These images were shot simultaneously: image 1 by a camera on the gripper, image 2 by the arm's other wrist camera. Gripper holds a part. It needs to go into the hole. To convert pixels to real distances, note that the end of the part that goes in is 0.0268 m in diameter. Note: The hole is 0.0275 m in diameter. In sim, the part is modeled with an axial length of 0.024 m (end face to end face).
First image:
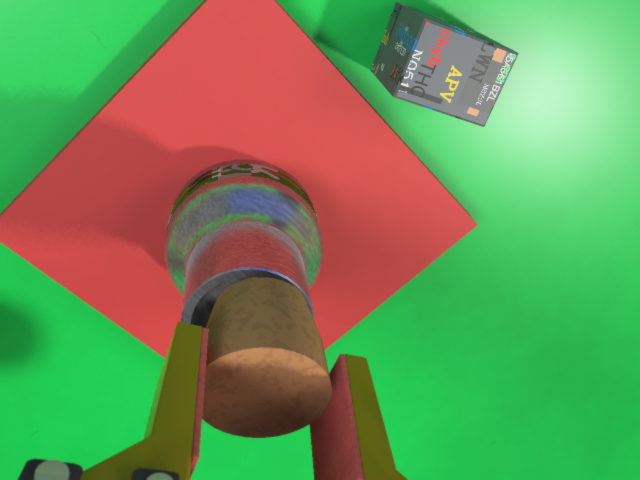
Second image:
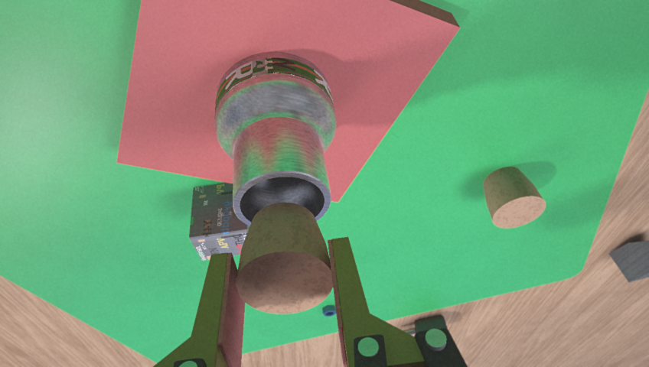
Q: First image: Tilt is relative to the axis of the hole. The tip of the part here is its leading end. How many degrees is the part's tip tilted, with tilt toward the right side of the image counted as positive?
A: 2°
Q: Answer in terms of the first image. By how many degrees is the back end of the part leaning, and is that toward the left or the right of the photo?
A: 2°, toward the left.
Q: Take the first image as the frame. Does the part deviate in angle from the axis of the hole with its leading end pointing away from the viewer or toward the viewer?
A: toward
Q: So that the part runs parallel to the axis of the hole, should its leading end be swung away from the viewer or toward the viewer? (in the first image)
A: away
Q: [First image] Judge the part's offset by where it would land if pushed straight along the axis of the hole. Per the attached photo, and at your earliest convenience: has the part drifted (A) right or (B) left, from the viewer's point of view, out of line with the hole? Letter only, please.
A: A
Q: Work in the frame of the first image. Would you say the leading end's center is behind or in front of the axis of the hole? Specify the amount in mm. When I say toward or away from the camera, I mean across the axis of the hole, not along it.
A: in front, 6.3 mm
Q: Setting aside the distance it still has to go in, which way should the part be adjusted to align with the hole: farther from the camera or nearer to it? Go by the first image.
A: Farther
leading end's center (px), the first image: [260, 312]
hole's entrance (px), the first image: [248, 326]
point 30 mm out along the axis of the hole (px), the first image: [252, 412]
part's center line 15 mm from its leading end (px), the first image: [261, 362]
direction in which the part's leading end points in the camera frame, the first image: [-0.08, -0.62, 0.78]
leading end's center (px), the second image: [284, 226]
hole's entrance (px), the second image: [282, 204]
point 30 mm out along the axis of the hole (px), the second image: [289, 288]
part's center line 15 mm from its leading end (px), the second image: [284, 261]
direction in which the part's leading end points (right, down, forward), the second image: [-0.08, -0.62, 0.78]
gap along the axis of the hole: 3.9 mm
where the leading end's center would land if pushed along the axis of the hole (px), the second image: [283, 217]
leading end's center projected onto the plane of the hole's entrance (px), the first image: [260, 303]
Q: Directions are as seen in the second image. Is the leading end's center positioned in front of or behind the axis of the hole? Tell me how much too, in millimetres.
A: behind, 7.0 mm
